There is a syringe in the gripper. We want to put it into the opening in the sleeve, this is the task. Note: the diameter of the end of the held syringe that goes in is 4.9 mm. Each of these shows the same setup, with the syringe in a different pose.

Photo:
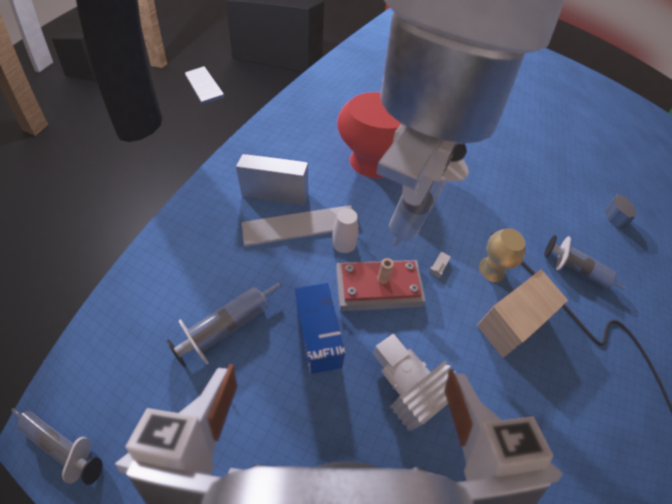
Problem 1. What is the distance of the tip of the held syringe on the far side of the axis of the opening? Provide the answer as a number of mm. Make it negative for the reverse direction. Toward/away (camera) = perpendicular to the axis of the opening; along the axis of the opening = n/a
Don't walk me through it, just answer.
5.4
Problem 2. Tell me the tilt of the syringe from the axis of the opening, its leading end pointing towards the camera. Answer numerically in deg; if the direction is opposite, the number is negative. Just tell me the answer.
-2
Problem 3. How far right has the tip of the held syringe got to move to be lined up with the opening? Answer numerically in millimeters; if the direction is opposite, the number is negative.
-1.5
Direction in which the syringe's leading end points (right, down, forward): [-0.15, 0.50, 0.85]

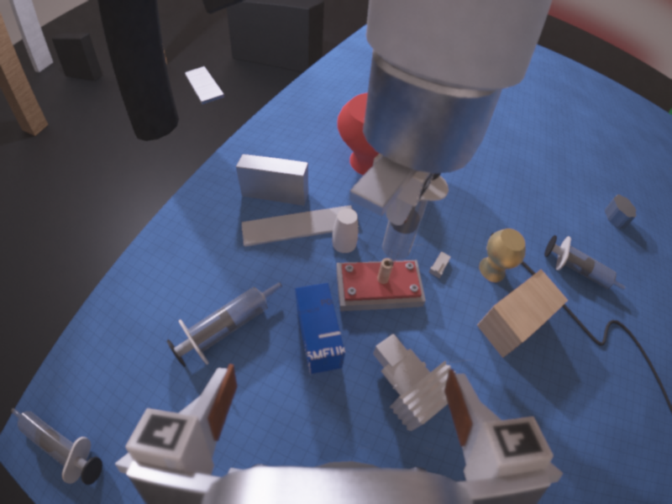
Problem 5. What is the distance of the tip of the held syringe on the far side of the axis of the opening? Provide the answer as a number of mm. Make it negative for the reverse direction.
1.2
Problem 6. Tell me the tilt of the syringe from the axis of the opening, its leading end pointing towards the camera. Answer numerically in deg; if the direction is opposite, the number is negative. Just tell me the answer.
0
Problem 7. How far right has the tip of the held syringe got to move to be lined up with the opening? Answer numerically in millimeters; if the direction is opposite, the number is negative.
-2.8
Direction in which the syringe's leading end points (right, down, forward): [-0.06, 0.56, 0.83]
